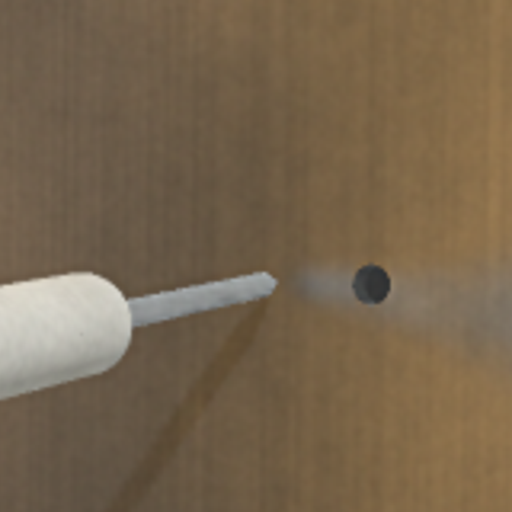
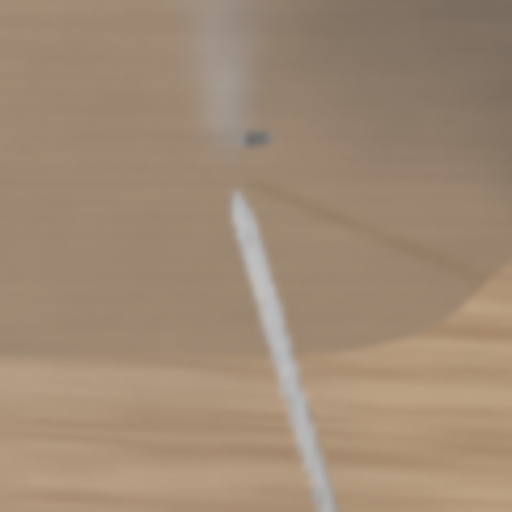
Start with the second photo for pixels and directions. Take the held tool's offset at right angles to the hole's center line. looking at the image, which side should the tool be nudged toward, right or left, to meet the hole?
right
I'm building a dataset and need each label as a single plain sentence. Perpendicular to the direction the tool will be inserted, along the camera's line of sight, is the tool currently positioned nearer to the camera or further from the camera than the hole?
It is positioned further from the camera.
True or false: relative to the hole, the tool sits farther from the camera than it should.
True
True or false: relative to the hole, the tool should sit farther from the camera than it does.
False
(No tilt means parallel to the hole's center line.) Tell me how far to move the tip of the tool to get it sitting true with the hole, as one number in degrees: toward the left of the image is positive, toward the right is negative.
-6°
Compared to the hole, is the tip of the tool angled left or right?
Left.
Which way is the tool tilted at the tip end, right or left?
Left
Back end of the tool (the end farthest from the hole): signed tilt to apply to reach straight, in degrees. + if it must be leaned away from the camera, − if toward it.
5°
